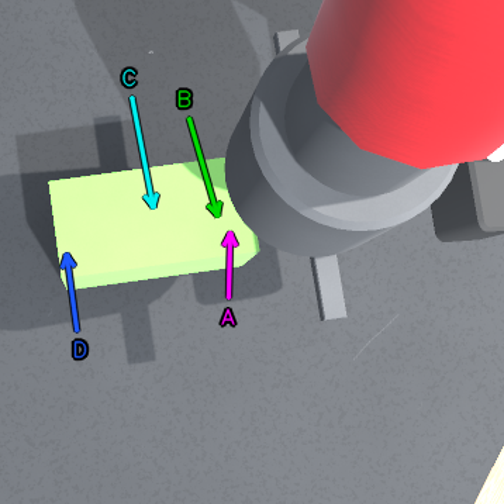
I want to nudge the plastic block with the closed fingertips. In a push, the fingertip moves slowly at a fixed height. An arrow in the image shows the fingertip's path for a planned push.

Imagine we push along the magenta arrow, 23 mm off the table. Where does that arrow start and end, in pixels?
From [228, 297] to [230, 233]

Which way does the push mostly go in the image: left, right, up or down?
up

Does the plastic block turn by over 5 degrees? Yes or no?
Yes
